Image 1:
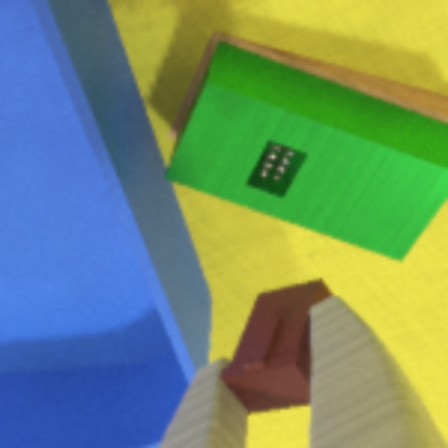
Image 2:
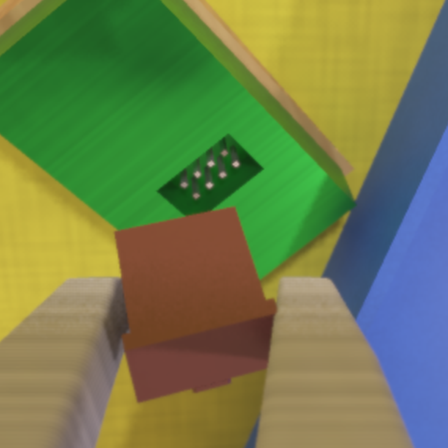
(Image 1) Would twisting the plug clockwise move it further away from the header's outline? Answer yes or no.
Yes
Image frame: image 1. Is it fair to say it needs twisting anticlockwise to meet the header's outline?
Yes
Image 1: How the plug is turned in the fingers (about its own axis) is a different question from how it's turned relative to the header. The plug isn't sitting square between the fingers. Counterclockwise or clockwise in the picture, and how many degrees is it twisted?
Clockwise, 2°
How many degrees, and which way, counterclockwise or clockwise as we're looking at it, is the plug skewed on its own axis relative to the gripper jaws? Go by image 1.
2 degrees clockwise
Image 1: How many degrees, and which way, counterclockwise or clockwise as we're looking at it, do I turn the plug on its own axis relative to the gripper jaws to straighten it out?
2 degrees counterclockwise
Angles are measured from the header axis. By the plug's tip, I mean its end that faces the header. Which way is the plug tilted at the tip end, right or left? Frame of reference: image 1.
Right
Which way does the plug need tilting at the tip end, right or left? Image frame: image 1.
Left
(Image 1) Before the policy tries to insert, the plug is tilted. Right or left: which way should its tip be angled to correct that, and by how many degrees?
Left, 11 degrees
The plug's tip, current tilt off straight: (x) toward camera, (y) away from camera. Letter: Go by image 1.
y
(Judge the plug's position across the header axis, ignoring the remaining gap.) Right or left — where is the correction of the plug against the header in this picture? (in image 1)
Left
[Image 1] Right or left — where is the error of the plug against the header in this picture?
Right
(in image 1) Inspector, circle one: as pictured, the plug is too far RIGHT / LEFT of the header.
Right
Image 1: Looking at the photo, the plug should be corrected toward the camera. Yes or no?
Yes
